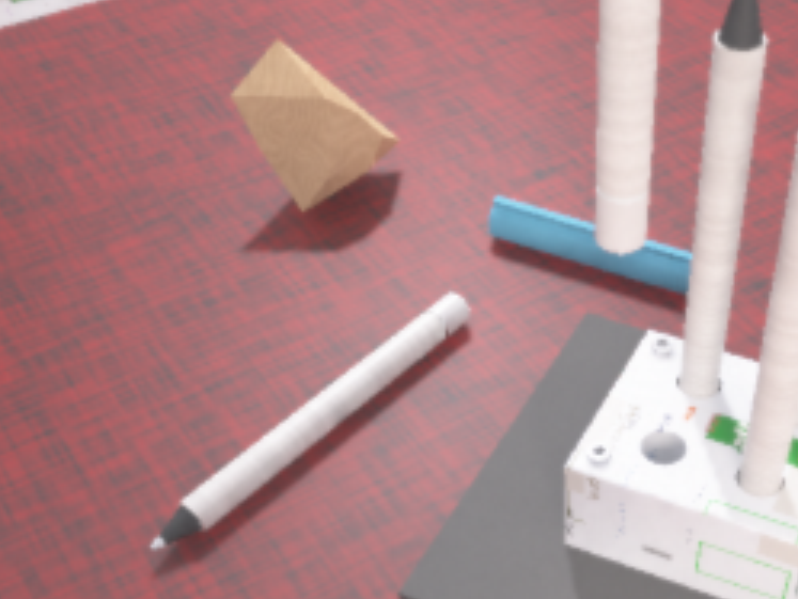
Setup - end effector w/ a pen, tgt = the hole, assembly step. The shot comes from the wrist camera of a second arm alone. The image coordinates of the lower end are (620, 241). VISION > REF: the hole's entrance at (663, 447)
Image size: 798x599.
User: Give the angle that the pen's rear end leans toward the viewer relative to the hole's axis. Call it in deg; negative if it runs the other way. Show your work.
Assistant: Lower end at (620, 241)
30 mm back along its center line: (626, 76)
If it were straight, that would be at (626, 80)
The difference has a component of 3.7 px away from the viewer
At about 3.43 px/mm, that's 3.7 / 3.43 = 1.1 mm
Its rear end leans asin(1.1 / 30) = 2° that way, so its lower end points toward the viewer
Answer: -2

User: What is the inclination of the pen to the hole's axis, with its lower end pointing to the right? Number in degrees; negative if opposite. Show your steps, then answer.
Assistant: Lower end at (620, 241)
30 mm back along its center line: (626, 76)
If it were straight, that would be at (626, 80)
The difference has a component of 0.2 px to the left
At about 6.32 px/mm, that's 0.2 / 6.32 = 0.0 mm
Its rear end leans asin(0.0 / 30) = 0° that way
Answer: 0
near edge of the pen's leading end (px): (619, 253)
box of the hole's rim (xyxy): [639, 430, 687, 465]
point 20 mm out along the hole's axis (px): (669, 378)
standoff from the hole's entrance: 53.1 mm
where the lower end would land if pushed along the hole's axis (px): (612, 449)
